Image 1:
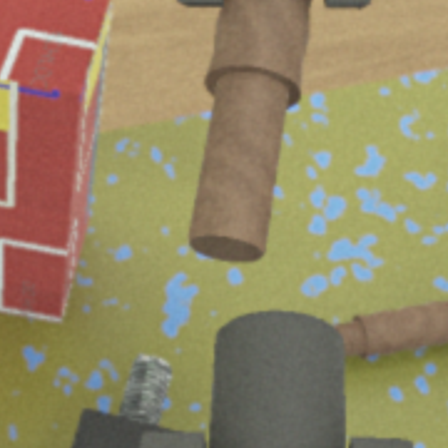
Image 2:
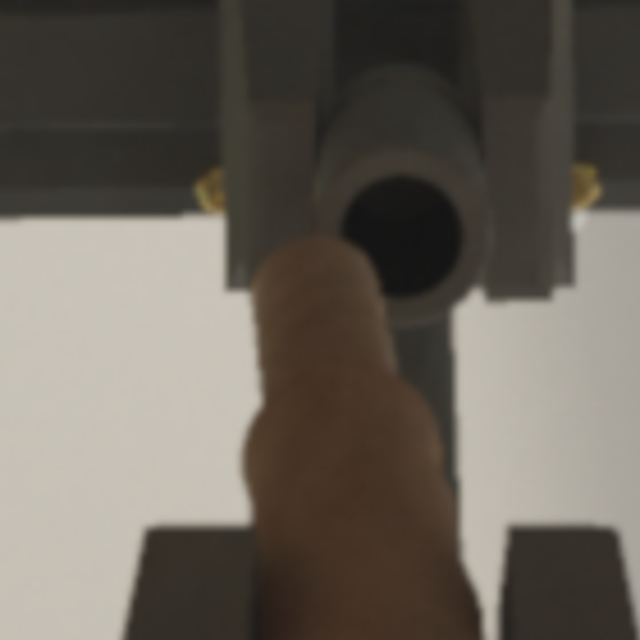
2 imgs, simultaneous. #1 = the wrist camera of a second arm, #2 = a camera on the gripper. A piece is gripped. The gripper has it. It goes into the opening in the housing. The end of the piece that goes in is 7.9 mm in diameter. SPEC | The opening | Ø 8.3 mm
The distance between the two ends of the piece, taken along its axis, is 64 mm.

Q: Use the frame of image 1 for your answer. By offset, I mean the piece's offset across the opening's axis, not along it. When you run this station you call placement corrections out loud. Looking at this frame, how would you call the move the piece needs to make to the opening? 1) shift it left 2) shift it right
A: 2
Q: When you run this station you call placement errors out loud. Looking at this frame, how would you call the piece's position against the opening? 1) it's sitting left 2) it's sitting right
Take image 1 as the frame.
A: 1
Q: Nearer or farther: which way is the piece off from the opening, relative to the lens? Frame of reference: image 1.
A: Nearer
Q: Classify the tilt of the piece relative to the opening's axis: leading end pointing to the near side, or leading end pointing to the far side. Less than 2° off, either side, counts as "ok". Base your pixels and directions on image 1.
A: Far side
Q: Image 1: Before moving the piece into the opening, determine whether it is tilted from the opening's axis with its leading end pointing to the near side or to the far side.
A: Far side
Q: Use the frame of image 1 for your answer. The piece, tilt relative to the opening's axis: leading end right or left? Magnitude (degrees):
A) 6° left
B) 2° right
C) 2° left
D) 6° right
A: A
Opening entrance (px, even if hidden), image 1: (279, 338)
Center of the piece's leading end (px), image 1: (225, 249)
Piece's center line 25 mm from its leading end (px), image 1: (262, 32)
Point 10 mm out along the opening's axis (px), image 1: (281, 242)
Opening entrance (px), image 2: (401, 236)
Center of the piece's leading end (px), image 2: (313, 293)
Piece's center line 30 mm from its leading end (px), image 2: (364, 602)
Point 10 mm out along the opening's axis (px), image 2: (402, 284)
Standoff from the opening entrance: 0.8 cm
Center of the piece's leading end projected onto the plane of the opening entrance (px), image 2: (318, 251)
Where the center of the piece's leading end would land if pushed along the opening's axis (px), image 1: (220, 332)
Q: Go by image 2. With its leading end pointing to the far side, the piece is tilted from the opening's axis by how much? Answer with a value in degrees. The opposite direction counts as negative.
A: -10
